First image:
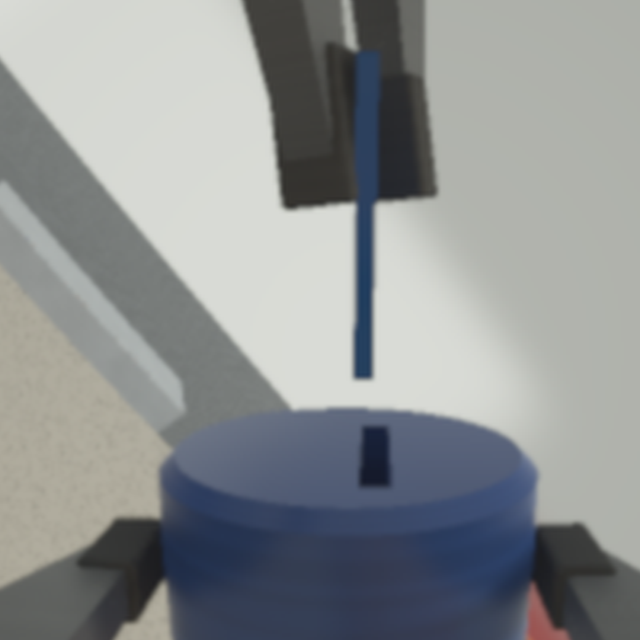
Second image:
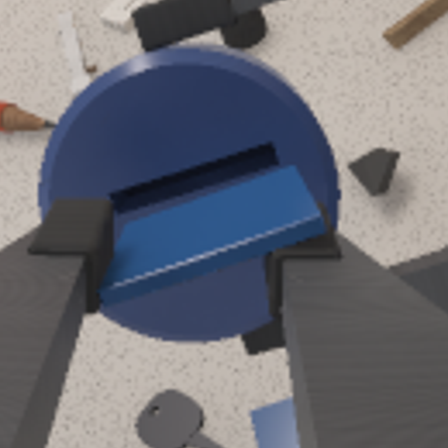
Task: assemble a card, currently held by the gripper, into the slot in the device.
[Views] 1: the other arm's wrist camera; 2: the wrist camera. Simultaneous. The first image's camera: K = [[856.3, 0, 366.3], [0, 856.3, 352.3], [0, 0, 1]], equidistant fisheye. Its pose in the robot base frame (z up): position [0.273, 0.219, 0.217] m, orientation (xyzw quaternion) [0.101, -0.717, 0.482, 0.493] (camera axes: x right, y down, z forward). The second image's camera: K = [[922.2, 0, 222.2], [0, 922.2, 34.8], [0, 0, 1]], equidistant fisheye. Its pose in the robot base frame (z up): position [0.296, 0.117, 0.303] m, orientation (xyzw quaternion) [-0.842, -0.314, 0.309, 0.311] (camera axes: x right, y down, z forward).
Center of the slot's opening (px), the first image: [375, 453]
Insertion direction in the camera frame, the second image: [0.02, -0.04, 1.00]
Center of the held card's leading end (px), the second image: [212, 201]

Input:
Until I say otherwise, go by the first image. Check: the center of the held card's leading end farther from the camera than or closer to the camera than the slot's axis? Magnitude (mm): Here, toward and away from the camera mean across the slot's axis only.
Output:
2.8 mm closer

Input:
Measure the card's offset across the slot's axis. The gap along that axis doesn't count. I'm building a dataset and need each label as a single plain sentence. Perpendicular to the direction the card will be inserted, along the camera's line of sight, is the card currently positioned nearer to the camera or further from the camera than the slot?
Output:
It is positioned nearer to the camera.
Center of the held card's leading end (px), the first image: [361, 355]
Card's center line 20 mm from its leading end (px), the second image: [211, 235]
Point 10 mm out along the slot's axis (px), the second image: [189, 193]
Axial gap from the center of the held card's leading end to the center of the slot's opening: 12.2 mm
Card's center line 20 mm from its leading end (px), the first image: [364, 175]

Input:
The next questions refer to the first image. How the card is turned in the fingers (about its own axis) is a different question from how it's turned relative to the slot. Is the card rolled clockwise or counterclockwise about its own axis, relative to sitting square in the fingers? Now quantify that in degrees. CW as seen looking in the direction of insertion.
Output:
21° counterclockwise
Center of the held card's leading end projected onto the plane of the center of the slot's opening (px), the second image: [214, 183]

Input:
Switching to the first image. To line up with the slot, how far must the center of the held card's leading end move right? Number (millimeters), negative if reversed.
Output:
1.6
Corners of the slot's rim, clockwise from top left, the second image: [108, 193], [272, 141], [279, 164], [116, 215]
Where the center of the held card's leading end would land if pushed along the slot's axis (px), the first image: [361, 459]

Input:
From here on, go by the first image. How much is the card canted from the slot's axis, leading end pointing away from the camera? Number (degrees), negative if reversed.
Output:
2
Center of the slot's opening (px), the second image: [193, 179]

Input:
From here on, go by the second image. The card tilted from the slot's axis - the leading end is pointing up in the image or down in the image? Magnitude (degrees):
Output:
1° down
